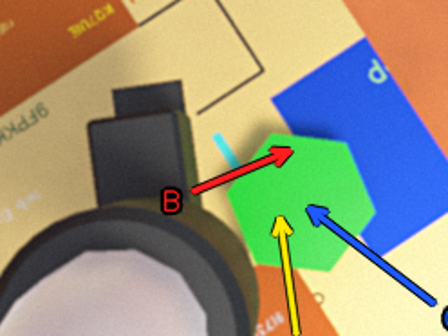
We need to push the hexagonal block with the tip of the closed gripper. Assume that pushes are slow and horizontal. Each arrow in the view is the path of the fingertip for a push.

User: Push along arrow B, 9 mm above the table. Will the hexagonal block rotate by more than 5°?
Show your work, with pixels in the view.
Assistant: The push goes from [193, 191] to [288, 151].
In the view, it goes mostly right.
The center of mass is at [300, 201].
The push's line passes above the center of mass.
Pushing right, above the center of mass, turns it clockwise.
Answer: Yes
